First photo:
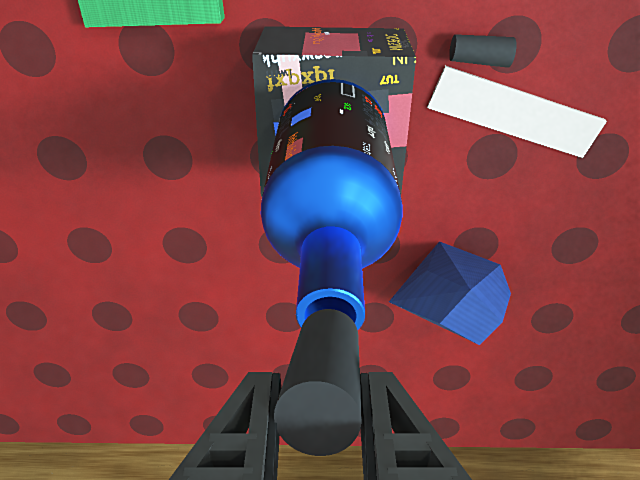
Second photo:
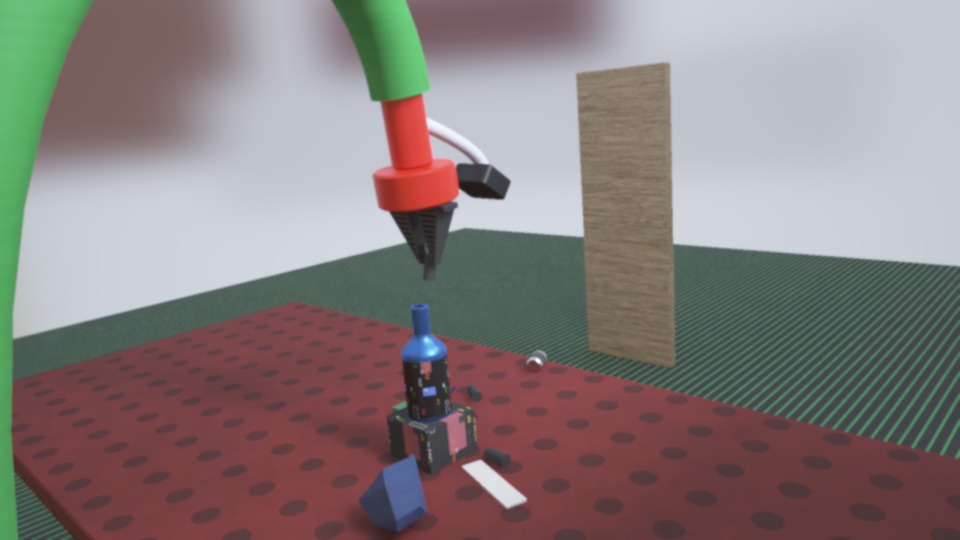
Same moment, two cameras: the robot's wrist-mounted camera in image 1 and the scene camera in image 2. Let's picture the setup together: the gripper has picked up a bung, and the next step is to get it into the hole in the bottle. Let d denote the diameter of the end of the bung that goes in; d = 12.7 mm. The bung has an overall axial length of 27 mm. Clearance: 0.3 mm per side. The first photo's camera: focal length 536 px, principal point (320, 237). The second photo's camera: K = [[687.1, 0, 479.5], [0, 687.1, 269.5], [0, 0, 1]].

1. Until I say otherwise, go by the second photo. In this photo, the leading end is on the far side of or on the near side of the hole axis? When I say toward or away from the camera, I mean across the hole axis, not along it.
far side
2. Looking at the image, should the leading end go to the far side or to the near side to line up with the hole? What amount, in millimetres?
near side, 11 mm
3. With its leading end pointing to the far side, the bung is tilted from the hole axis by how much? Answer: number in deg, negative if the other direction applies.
-14
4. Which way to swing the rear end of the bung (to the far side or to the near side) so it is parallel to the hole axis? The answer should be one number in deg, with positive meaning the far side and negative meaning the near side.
-14
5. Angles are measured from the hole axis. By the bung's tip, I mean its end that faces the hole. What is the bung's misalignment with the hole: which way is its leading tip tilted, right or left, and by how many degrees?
Left, 11 degrees
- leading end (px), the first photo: (329, 335)
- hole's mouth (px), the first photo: (330, 316)
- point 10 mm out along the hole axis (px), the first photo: (330, 345)
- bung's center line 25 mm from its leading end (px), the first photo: (318, 410)
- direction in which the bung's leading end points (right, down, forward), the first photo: [0.08, -0.30, 0.95]
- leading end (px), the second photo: (428, 280)
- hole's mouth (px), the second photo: (419, 306)
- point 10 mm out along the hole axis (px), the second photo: (418, 296)
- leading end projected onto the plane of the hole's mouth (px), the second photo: (430, 302)
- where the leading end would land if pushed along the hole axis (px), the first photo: (330, 265)
